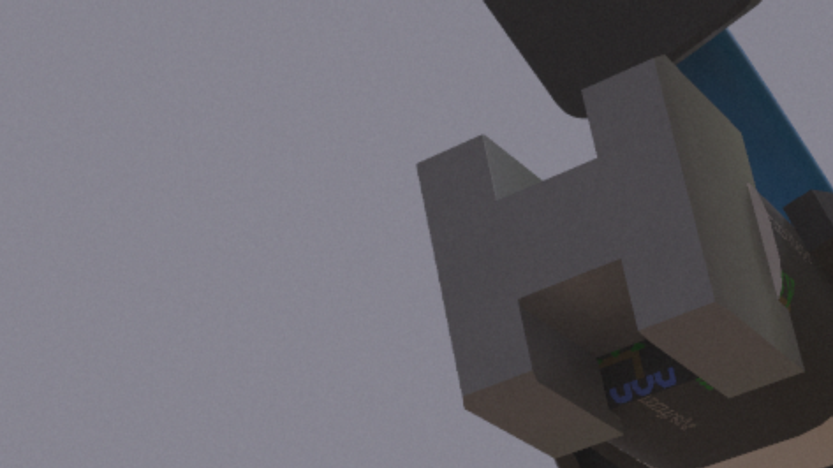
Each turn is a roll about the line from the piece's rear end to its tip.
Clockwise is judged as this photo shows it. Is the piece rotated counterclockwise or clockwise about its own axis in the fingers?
clockwise
